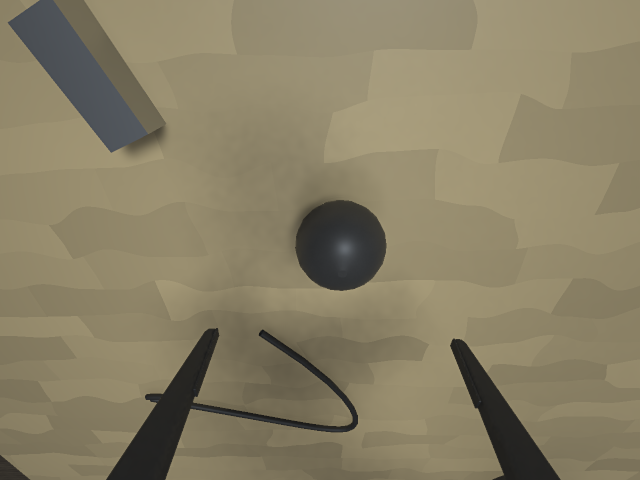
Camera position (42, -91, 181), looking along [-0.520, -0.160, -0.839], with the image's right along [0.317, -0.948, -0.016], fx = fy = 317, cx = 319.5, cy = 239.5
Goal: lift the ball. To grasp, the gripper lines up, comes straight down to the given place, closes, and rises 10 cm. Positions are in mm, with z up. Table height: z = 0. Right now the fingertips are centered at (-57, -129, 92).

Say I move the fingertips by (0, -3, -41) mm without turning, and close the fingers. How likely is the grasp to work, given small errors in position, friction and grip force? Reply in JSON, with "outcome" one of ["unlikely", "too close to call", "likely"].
{"outcome": "unlikely"}
